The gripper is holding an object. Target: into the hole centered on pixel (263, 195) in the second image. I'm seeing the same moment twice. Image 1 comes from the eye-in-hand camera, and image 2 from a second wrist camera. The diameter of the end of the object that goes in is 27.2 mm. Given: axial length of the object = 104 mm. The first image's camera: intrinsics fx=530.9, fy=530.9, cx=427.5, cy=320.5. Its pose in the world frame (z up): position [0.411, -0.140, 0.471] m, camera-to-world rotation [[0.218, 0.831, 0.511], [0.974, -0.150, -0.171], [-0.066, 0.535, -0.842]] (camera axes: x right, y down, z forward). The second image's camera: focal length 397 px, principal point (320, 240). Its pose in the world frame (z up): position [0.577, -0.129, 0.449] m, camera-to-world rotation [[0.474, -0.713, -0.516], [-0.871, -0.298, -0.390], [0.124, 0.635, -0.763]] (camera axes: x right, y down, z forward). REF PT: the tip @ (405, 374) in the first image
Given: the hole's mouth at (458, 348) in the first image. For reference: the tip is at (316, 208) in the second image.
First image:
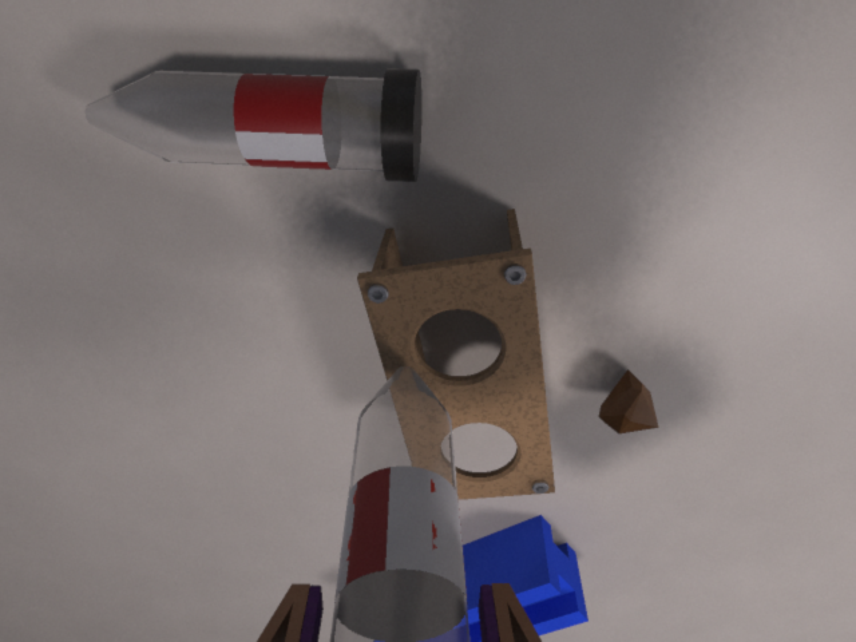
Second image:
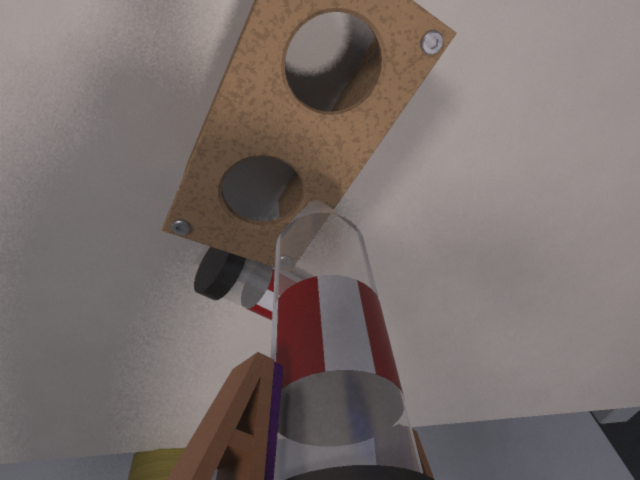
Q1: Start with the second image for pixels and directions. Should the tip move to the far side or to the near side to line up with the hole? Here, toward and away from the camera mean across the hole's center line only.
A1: near side
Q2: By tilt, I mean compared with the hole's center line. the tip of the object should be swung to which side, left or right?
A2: left
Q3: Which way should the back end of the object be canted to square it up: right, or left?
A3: It should be canted right.
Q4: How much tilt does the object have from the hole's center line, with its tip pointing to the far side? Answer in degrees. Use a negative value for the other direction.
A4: 4
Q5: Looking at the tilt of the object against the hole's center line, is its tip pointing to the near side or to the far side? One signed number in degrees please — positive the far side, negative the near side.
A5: 4
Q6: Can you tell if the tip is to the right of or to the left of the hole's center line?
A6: right
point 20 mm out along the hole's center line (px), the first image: (456, 388)
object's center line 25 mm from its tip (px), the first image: (404, 428)
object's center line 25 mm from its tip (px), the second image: (320, 251)
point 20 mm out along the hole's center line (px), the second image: (264, 230)
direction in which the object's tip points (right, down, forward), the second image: [-0.06, -0.59, 0.80]
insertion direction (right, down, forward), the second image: [-0.12, -0.63, 0.76]
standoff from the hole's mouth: 3.6 mm
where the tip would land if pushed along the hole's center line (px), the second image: (315, 202)
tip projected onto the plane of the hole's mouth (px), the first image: (406, 367)
